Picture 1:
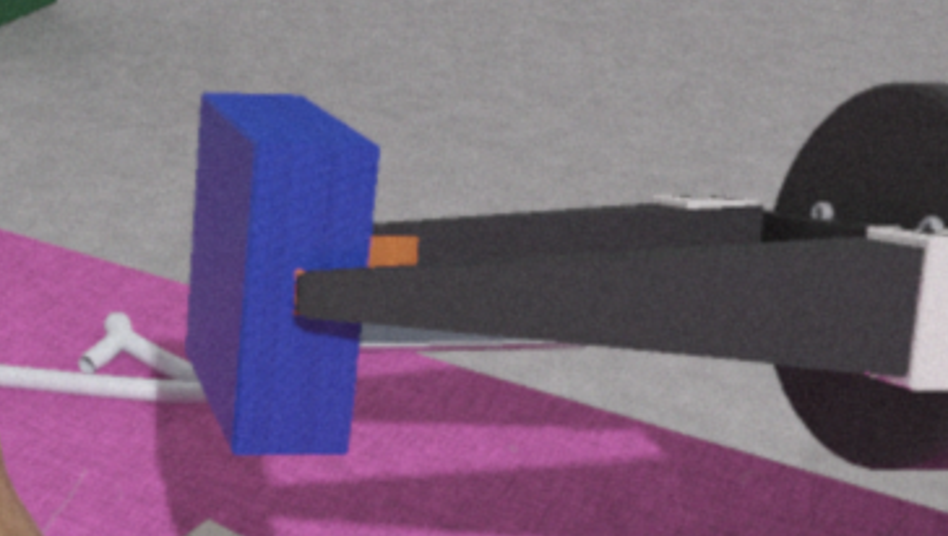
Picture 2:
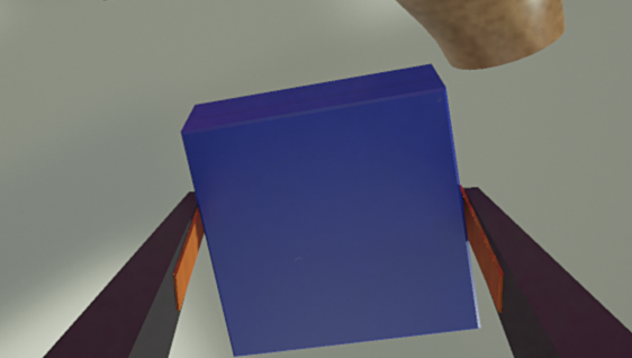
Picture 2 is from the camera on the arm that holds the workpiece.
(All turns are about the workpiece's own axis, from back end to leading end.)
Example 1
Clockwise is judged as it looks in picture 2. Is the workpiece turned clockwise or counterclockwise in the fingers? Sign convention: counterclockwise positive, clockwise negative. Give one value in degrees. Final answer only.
8

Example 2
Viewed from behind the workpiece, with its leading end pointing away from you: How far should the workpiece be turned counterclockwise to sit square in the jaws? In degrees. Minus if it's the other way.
-8

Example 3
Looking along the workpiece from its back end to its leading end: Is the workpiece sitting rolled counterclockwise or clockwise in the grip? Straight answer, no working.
Counterclockwise
